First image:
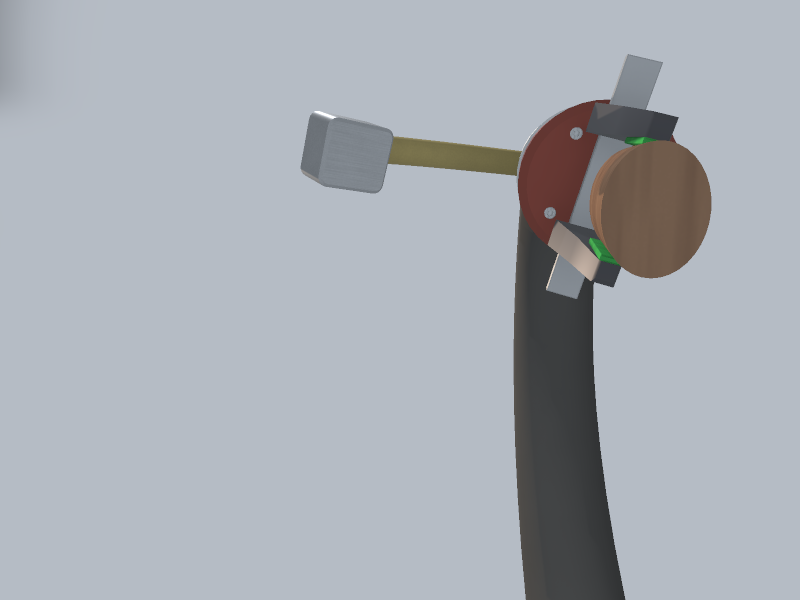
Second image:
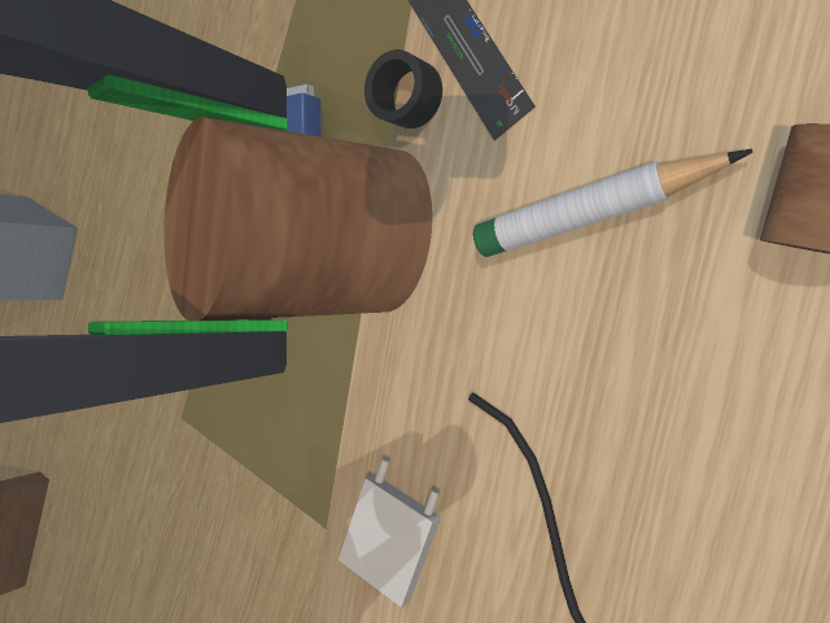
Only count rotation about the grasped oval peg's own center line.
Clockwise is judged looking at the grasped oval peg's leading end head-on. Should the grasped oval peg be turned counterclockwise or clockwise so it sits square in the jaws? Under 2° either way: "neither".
Clockwise
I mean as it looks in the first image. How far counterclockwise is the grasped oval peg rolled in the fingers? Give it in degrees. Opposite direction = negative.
+17
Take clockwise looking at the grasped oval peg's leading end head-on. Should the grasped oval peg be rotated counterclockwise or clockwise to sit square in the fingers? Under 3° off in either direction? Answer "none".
Clockwise
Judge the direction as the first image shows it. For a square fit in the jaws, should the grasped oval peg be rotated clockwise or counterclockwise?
Clockwise
